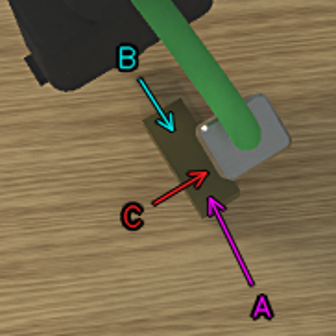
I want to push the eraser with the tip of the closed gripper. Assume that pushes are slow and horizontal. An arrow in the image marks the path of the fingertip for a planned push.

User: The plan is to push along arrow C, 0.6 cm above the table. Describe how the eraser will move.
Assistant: It slides, and turns counterclockwise by about 40° (seen from above).
